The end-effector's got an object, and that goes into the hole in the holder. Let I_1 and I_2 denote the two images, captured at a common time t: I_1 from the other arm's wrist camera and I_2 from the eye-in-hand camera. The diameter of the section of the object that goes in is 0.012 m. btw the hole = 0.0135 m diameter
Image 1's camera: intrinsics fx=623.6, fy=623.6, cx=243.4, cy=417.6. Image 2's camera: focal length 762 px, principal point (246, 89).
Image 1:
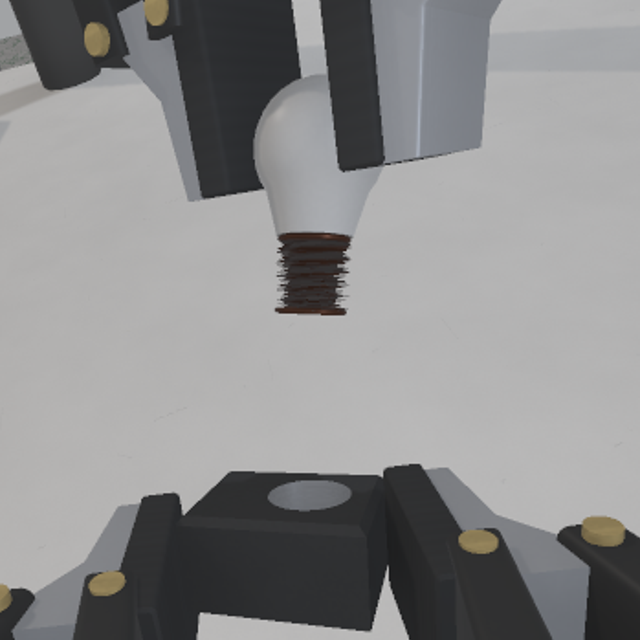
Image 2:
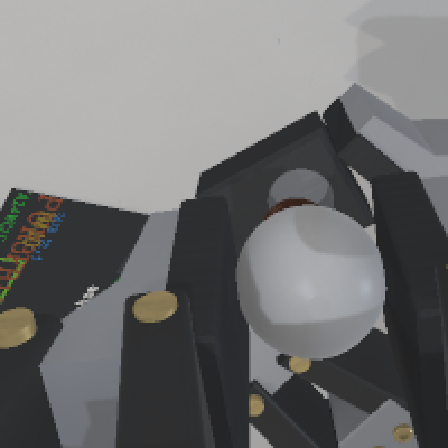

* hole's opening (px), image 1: (309, 494)
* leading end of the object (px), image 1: (310, 314)
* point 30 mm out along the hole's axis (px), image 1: (297, 308)
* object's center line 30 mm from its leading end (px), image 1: (321, 113)
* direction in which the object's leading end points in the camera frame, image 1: [-0.04, 0.98, 0.18]
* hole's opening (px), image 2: (301, 200)
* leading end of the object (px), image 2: (295, 231)
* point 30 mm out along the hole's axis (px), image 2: (309, 264)
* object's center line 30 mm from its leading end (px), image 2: (314, 293)
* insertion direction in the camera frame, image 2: [0.02, -0.21, 0.98]
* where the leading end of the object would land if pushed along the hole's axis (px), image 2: (289, 176)
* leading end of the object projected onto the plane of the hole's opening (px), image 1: (320, 482)
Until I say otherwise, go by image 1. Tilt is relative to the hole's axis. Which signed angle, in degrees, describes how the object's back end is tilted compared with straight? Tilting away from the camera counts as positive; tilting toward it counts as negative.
+4°
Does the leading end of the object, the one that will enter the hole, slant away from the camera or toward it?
toward
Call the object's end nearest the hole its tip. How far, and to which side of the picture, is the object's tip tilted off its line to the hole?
7° to the left
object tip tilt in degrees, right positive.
-7
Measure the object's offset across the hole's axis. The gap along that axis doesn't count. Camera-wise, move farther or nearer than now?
Nearer
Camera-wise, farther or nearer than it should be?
Farther
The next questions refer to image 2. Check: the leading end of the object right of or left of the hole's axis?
left
